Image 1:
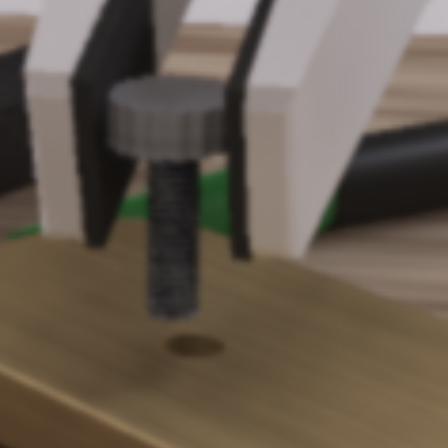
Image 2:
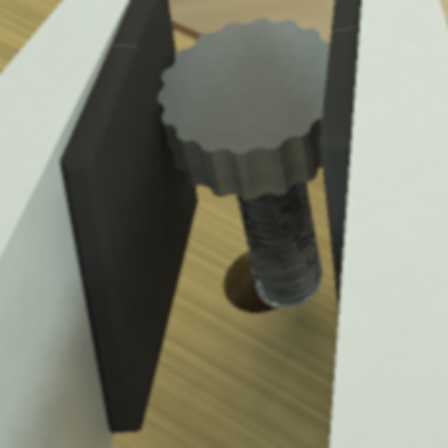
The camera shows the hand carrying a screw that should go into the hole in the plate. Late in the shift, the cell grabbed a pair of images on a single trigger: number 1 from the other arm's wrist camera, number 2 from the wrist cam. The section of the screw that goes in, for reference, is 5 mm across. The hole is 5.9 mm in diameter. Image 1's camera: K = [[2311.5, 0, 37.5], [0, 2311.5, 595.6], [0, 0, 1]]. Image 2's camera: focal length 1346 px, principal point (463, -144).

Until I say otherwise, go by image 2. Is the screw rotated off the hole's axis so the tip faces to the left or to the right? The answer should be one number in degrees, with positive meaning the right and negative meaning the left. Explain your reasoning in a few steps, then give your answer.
Tip at (289, 280)
20 mm back along its center line: (252, 88)
If it were straight, that would be at (246, 95)
The difference has a component of 7.4 px to the right
At about 15.85 px/mm, that's 7.4 / 15.85 = 0.5 mm
Its rear end leans asin(0.5 / 20) = 1° that way, so its tip points to the left
Answer: -1
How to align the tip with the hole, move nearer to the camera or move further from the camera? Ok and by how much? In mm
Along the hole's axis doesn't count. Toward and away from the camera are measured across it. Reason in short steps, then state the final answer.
Image 2: tip at (289, 280), hole at (262, 279)
Image 1: tip at (172, 313), hole at (193, 345)
Let g be the gap along the axis, d the offset away from image 2's camera, and s the offset to the right in image 2
s ≈ 1.9 mm
In image 2 it looks -0.7 mm out along the axis: 0.59 g + 0.8 d - 0.01 s = -0.7
In image 1 it looks 2.9 mm out along the axis: 0.93 g - 0.36 d - 0.01 s = 2.9
Solving: g = 2.2 mm, d = -2.5 mm
Answer: 2.5 mm further
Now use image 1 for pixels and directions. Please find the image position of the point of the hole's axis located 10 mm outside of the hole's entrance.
(197, 240)
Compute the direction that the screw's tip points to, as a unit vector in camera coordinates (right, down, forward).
[0.02, 0.88, 0.48]
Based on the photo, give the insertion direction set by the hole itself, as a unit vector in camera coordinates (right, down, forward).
[-0.01, 0.89, 0.46]
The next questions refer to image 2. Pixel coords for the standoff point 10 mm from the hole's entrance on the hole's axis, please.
(240, 195)
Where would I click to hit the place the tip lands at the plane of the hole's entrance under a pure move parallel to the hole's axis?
(293, 298)
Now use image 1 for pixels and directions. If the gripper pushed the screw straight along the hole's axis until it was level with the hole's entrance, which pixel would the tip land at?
(171, 335)
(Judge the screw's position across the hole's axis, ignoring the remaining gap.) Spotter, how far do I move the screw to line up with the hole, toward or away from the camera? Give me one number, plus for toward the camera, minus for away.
+2.4 mm
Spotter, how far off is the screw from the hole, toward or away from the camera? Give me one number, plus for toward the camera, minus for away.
-2.4 mm
